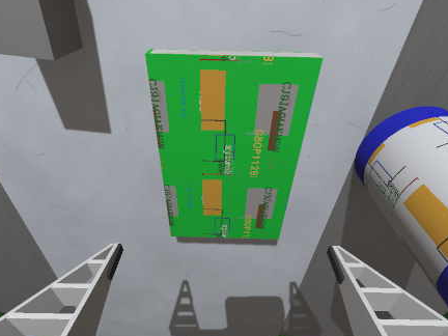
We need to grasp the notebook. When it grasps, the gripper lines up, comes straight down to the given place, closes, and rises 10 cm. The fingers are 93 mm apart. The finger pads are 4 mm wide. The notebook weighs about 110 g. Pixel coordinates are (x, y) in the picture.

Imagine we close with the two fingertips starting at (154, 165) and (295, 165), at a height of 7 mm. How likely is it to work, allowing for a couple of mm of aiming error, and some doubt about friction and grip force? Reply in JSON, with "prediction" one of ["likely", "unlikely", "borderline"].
{"prediction": "borderline"}
